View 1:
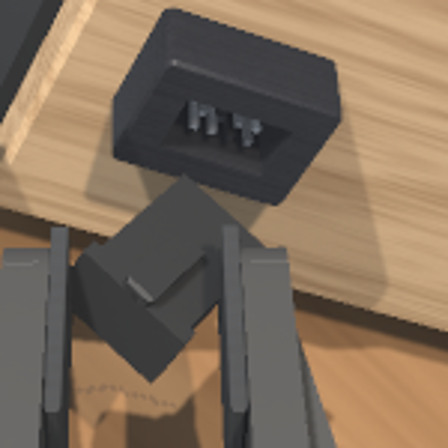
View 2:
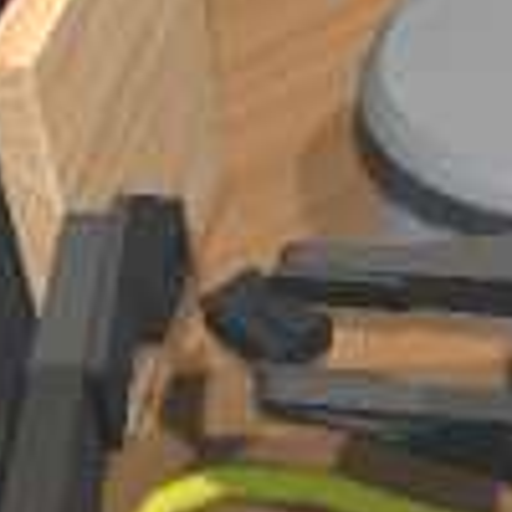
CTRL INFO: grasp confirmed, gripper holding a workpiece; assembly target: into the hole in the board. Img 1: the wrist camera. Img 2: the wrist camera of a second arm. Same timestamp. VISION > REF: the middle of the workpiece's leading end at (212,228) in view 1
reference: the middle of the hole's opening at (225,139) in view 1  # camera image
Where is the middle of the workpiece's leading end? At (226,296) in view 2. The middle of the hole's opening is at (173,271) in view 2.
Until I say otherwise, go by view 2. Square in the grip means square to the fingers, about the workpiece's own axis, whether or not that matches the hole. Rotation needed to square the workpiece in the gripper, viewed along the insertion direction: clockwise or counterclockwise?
Counterclockwise

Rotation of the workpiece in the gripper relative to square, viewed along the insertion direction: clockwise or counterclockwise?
Clockwise

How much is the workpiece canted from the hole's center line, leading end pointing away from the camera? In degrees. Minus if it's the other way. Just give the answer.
26

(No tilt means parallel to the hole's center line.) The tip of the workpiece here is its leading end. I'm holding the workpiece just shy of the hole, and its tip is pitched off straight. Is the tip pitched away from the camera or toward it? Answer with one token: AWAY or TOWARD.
AWAY

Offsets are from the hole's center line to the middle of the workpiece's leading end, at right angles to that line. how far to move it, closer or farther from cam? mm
closer, 4 mm

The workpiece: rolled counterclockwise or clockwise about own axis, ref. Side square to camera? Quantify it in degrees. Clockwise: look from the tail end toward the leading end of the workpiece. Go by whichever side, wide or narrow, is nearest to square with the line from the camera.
Hard to tell from this view: somewhere between 43° clockwise and 9° clockwise. I'd look again from closer, or from another side.

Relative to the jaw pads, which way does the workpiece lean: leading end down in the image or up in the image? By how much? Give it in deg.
Up, 31°

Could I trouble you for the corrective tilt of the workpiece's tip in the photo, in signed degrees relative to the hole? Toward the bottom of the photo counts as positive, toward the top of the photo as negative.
+24°

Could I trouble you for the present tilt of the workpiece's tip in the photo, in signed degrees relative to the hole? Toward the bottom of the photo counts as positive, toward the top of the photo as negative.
-24°

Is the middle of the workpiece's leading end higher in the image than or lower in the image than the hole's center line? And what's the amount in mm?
Lower, 3 mm

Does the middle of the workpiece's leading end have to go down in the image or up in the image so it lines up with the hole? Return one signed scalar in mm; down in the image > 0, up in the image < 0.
-3
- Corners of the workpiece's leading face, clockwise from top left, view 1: (186,172), (269,247), (237,284), (157,211)
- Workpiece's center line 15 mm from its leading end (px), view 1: (133,303)
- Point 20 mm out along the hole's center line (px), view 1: (233,292)
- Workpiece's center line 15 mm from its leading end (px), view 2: (290,342)
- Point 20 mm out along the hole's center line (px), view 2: (297,283)
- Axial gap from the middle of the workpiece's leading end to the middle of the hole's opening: 8 mm
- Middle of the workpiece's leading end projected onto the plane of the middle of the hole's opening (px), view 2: (178,291)
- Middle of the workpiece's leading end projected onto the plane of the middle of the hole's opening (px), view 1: (209,170)

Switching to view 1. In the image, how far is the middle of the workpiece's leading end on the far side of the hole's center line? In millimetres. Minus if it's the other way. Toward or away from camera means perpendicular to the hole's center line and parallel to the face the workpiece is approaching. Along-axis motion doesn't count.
5

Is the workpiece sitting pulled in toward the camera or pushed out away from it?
Pushed out away from the camera, 5 mm.

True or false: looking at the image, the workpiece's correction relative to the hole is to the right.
True
